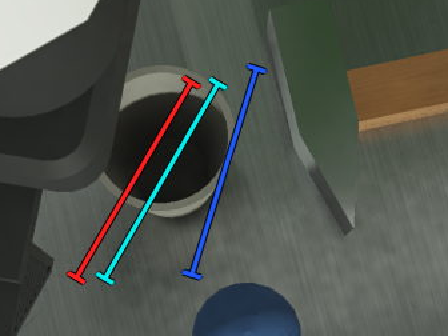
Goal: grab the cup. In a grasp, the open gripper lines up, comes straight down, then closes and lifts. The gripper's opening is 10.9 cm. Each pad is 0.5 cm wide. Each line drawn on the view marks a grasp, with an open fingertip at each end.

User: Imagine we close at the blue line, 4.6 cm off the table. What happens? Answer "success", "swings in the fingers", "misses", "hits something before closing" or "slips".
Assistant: slips
